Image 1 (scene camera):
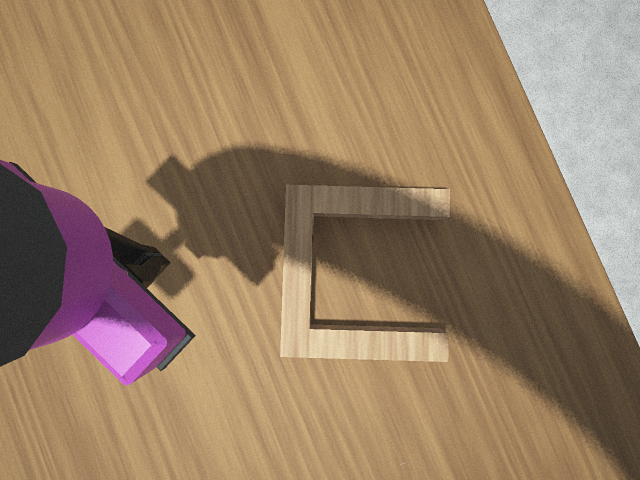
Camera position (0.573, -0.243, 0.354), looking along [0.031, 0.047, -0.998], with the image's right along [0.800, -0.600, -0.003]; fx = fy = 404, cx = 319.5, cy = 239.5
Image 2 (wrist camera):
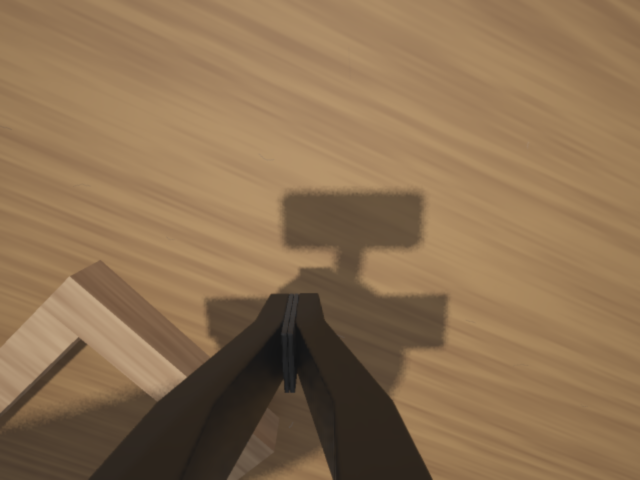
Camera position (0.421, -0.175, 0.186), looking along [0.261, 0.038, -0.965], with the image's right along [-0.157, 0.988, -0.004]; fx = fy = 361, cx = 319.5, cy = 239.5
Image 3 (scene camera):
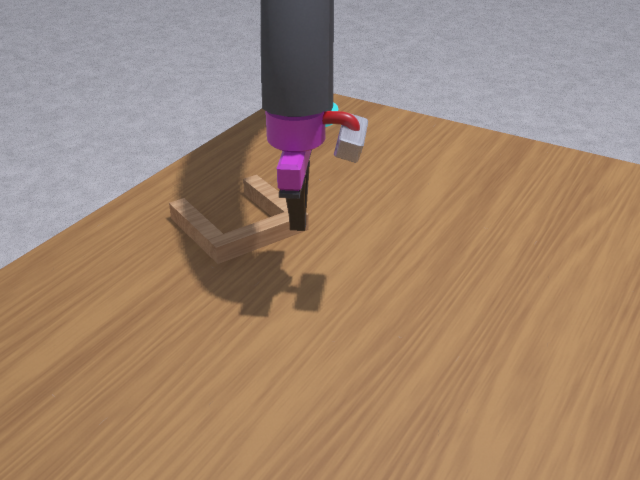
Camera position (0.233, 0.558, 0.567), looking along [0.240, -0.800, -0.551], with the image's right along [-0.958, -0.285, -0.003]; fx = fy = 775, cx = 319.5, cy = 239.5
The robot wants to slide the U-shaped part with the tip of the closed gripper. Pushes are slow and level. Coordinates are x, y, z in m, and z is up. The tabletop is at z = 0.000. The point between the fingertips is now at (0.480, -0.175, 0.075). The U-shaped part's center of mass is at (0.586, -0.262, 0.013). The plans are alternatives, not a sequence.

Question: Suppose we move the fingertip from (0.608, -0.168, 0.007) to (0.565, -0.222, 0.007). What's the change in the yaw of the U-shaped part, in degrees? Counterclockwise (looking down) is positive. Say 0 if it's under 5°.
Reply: 20

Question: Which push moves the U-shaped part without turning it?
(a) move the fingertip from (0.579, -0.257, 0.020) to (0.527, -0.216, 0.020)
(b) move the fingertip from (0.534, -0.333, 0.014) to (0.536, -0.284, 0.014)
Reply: (a)

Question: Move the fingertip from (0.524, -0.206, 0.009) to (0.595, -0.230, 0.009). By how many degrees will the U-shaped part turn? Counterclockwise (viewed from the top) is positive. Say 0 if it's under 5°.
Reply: -23

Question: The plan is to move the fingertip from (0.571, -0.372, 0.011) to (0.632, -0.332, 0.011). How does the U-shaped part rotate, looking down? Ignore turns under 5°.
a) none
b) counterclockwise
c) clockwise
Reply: b

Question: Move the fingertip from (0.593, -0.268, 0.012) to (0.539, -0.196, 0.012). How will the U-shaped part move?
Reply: It slides along with almost no turn.

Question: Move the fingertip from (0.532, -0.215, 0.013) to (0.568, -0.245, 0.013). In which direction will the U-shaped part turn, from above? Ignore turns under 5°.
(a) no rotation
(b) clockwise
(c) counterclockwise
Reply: a

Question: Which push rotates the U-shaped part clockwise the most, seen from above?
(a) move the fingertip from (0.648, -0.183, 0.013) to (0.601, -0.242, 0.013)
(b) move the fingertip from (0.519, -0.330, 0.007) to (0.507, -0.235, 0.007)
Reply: (b)

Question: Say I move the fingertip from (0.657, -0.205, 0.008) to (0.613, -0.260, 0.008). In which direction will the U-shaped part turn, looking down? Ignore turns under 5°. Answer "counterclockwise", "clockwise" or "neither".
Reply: clockwise

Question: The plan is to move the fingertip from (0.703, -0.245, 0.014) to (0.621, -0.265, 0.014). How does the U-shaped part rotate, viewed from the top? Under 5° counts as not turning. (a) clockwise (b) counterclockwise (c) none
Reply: a
